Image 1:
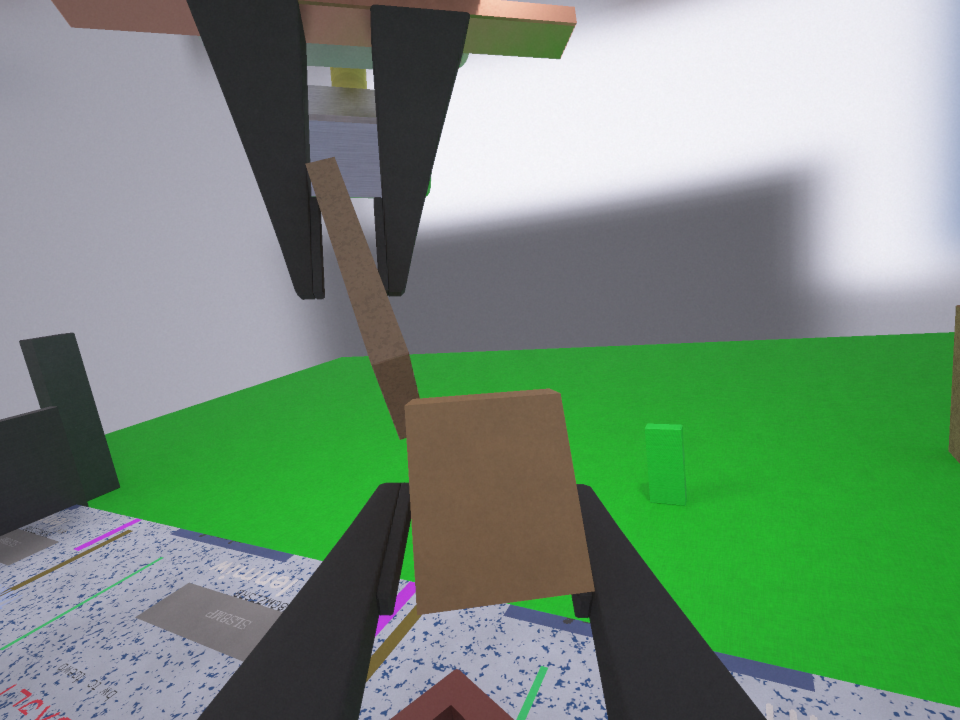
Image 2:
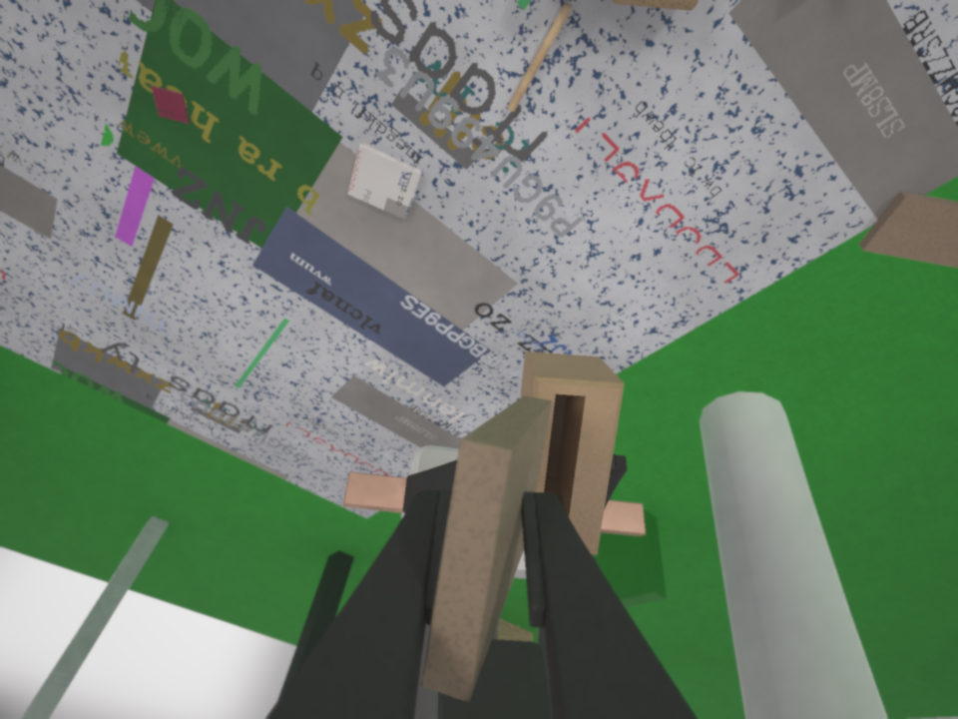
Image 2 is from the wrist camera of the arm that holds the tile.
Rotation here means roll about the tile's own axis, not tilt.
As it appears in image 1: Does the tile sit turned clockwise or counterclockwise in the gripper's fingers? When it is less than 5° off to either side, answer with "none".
counterclockwise
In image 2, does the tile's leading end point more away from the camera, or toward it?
away
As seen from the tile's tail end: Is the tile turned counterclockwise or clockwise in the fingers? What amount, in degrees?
clockwise, 9°
